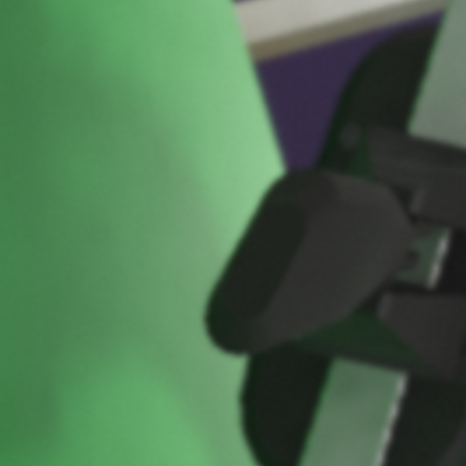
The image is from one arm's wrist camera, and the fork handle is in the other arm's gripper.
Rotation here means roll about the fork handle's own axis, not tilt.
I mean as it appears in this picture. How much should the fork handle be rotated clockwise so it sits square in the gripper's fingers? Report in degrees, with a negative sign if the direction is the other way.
-10
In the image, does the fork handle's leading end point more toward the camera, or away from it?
Toward
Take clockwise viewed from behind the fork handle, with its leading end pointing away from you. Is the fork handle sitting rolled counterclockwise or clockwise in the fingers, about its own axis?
Counterclockwise
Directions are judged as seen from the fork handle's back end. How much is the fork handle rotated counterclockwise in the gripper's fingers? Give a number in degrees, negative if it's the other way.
10
